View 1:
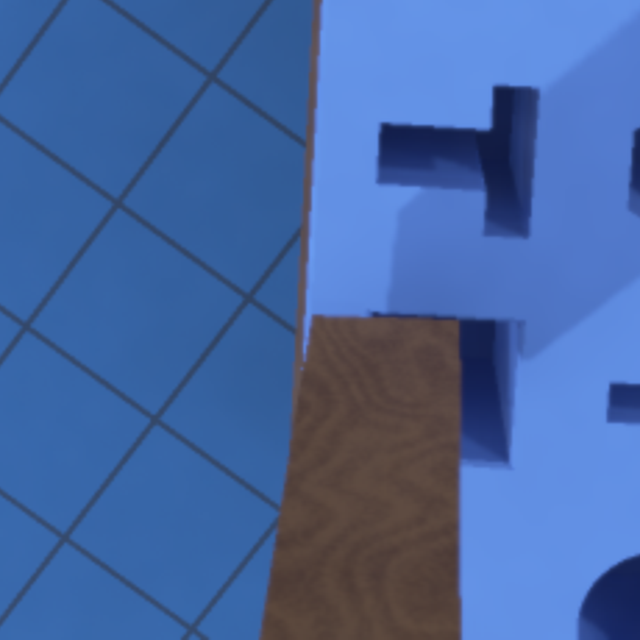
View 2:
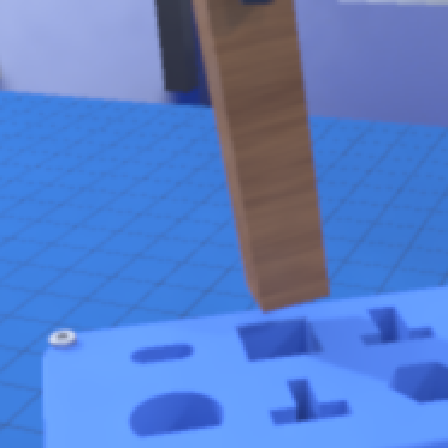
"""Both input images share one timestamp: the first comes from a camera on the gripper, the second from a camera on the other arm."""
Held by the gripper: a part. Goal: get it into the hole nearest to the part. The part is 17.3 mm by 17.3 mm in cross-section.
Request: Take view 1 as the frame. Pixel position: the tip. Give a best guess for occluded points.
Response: (385, 381)
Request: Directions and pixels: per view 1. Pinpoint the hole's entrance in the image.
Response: (440, 389)
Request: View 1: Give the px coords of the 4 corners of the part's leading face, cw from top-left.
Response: (316, 316), (455, 321), (453, 446), (317, 439)
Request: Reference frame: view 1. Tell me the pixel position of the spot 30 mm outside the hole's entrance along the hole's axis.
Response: (450, 506)
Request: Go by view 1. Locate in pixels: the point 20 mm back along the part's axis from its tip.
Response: (378, 478)
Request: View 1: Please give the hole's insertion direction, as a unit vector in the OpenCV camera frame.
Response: [0.07, -0.13, 0.99]
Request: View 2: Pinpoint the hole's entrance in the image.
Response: (278, 338)
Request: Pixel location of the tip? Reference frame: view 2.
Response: (287, 292)
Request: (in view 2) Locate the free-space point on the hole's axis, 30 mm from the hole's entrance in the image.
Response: (274, 218)
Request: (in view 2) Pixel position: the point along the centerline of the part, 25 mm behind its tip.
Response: (271, 191)
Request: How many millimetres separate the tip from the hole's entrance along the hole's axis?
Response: 8.5 mm
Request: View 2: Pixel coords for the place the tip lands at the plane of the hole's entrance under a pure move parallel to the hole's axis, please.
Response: (288, 323)
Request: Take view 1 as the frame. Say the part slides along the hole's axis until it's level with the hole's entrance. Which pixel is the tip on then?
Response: (385, 353)
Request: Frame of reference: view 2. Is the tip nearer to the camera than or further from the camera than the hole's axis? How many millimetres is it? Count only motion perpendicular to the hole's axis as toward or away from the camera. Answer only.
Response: 7.8 mm further
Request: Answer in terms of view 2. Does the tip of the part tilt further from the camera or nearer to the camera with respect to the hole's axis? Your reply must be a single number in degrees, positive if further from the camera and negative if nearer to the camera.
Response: -1
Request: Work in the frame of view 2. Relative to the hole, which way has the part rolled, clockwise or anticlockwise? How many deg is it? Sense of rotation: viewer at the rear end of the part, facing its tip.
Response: 3 deg anticlockwise
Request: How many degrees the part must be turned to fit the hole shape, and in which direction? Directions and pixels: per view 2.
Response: 3° clockwise
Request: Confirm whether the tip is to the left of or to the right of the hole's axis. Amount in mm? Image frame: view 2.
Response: 2.7 mm right
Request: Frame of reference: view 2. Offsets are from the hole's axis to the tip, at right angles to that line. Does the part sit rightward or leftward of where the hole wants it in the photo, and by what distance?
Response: Rightward, 2.7 mm
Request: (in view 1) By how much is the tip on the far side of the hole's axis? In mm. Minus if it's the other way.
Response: -4.8
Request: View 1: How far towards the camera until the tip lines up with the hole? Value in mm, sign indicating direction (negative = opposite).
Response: -4.8
